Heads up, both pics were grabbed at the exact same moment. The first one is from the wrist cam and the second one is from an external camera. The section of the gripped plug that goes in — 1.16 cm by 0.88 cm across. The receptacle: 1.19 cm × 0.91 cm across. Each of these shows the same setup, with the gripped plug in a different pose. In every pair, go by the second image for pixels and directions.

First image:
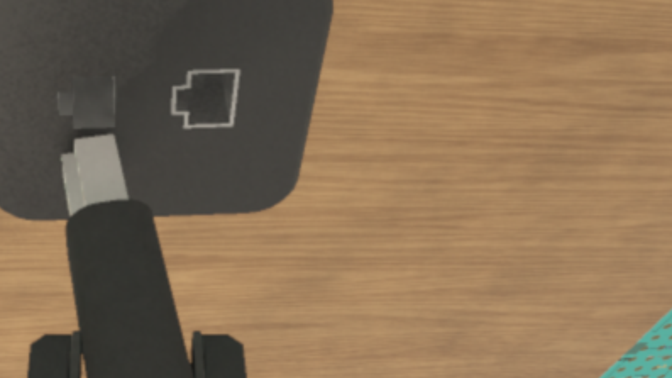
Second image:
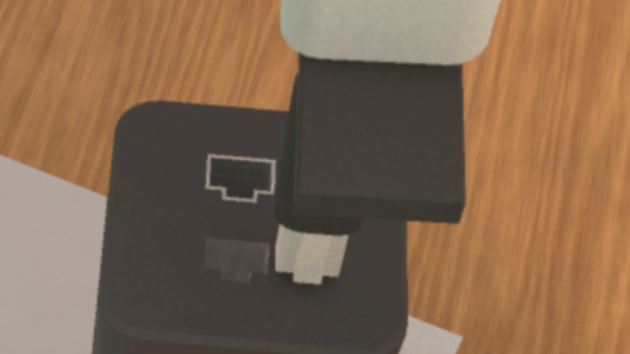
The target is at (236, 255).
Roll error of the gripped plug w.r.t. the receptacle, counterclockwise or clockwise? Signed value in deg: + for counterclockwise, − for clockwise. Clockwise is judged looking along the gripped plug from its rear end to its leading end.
0

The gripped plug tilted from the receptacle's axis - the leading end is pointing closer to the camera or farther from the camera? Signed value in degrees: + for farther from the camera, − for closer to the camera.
-8

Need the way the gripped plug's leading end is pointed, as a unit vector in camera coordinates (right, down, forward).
[0.00, 0.64, 0.77]

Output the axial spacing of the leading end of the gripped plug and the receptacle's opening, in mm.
1

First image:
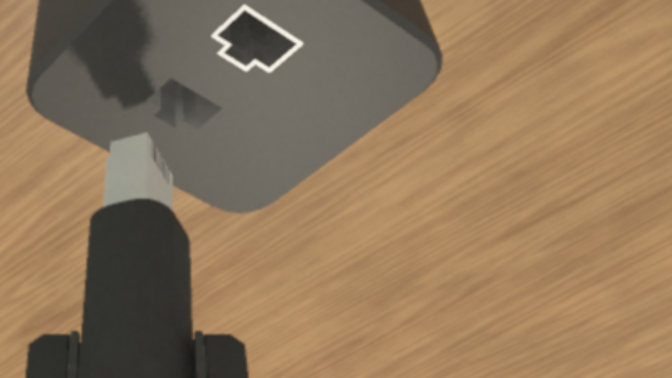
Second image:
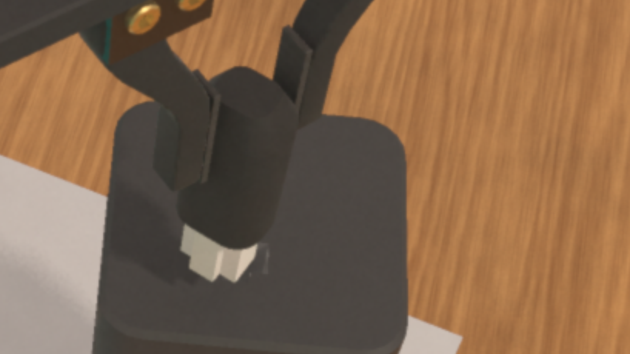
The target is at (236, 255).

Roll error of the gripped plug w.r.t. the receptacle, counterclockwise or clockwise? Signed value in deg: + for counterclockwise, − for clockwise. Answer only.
-30

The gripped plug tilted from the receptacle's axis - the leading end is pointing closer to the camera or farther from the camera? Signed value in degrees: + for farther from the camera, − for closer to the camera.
2

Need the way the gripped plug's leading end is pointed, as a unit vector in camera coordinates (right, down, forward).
[0.02, 0.50, 0.87]

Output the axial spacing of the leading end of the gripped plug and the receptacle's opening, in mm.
10
